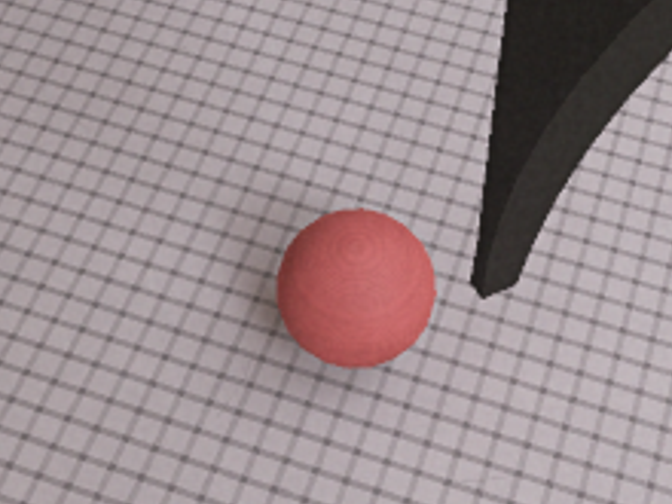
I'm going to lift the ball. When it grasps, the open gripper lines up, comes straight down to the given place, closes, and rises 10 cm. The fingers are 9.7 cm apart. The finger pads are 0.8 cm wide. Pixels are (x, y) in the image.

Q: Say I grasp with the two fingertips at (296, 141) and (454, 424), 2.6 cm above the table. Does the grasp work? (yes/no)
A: yes
